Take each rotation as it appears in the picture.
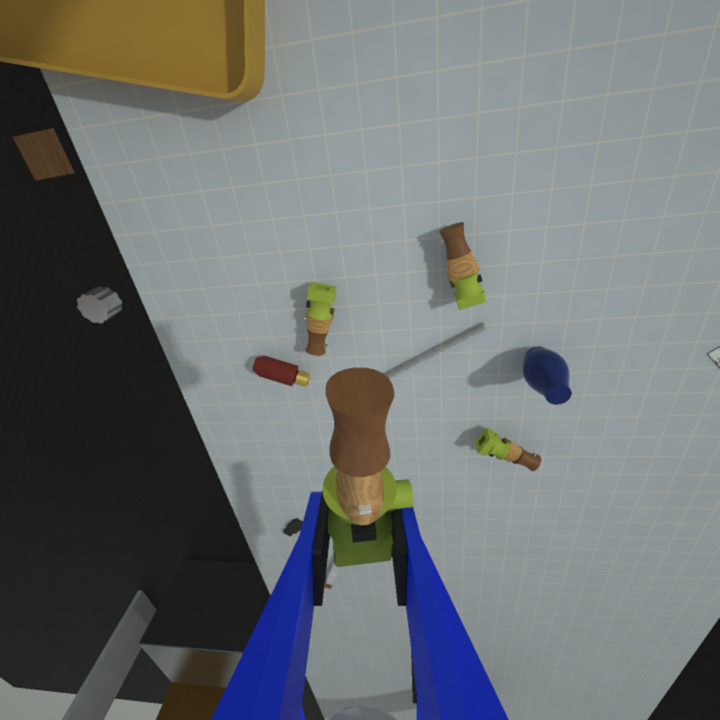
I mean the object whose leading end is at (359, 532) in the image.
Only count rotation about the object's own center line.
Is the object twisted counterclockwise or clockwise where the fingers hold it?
Counterclockwise
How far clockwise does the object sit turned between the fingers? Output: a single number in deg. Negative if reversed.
-6.7
